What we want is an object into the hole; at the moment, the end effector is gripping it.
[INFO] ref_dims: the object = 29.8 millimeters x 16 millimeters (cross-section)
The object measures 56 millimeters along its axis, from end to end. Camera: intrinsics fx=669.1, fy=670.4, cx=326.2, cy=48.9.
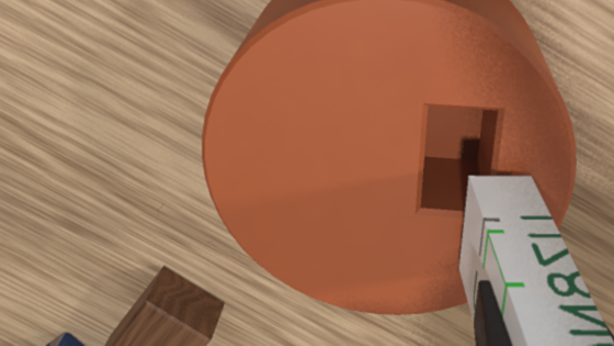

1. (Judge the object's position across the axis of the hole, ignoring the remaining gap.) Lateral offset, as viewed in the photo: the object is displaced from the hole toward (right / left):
Right
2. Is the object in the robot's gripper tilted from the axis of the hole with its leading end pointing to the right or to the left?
left
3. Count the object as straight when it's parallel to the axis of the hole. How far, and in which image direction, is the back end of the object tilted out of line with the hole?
7° to the right
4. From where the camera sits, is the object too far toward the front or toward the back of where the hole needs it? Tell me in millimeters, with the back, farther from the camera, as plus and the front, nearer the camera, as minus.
+17 mm
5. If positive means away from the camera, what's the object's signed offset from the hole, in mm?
+17 mm
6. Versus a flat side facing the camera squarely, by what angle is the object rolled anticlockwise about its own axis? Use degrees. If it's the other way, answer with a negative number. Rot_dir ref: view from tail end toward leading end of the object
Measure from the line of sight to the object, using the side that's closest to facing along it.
-22
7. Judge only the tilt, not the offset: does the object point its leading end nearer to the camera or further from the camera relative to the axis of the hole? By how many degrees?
2° nearer
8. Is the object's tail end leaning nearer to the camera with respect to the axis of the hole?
no
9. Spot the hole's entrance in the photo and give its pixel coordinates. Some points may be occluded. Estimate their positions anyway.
(458, 163)
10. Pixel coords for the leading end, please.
(493, 223)
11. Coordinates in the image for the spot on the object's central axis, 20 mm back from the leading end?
(513, 276)
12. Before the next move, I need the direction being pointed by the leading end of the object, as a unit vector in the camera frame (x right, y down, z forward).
[0.00, -0.38, 0.92]
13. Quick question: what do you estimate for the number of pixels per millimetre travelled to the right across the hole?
3.8
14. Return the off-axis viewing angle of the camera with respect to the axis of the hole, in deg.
32
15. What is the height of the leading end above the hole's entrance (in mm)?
4
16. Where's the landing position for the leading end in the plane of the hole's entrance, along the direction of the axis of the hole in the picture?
(492, 214)
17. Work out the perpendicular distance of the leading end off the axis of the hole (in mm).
18
